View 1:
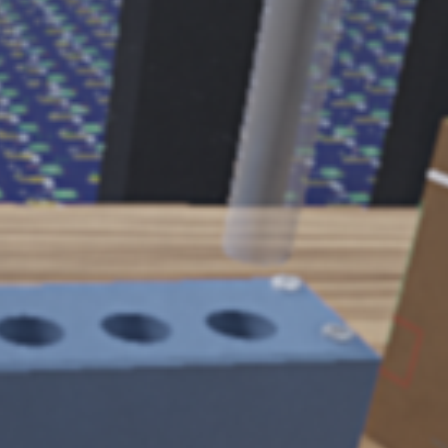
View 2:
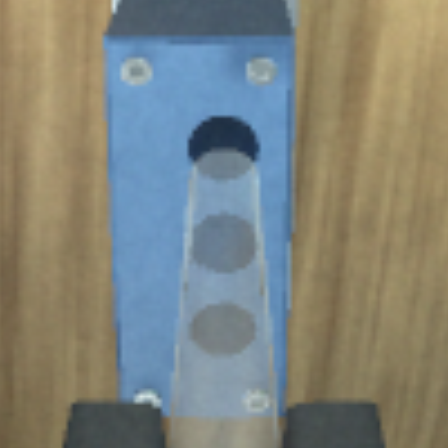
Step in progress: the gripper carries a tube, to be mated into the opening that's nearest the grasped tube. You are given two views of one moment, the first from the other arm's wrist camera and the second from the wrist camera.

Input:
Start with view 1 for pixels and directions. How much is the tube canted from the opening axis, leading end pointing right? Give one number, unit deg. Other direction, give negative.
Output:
0
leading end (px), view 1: [255, 254]
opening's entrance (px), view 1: [241, 324]
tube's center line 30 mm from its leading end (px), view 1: [291, 68]
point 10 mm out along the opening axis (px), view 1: [251, 269]
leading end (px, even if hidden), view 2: [224, 178]
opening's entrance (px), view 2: [223, 148]
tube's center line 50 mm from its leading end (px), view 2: [224, 357]
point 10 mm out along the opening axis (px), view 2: [223, 172]
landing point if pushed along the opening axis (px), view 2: [224, 147]
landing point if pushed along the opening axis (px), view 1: [242, 325]
